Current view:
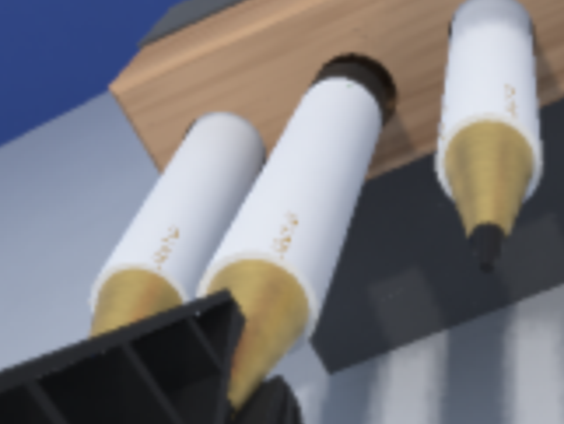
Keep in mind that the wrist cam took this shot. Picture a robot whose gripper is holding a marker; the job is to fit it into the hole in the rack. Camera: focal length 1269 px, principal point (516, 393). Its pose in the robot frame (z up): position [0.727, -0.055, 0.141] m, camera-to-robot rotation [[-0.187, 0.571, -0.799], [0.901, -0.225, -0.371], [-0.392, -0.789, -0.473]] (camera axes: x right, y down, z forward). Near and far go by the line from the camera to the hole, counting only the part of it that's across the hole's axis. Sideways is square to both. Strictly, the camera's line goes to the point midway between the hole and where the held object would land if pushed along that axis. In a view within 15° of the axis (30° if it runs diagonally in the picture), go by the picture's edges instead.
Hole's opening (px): (355, 95)
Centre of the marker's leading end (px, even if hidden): (348, 100)
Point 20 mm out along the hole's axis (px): (345, 125)
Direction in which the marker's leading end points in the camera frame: [0.00, -0.47, 0.88]
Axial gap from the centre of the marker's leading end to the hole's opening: 2 mm
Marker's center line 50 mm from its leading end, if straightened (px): (320, 185)
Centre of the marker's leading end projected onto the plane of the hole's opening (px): (348, 98)
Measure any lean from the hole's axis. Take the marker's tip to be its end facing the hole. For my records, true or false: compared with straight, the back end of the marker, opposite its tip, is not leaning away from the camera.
True
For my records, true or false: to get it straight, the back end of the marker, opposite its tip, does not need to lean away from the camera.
False
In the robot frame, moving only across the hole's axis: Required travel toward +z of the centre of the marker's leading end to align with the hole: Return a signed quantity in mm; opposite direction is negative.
0
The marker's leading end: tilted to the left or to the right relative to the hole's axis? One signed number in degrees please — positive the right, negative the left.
2
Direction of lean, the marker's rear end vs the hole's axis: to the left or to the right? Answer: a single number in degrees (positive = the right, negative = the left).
-2
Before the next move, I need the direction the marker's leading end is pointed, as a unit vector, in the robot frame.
[-0.97, -0.22, -0.05]
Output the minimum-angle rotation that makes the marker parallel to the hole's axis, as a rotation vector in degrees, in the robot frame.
[-1, 3, 0]
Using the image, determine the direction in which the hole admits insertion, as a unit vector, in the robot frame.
[-0.98, -0.22, 0.00]
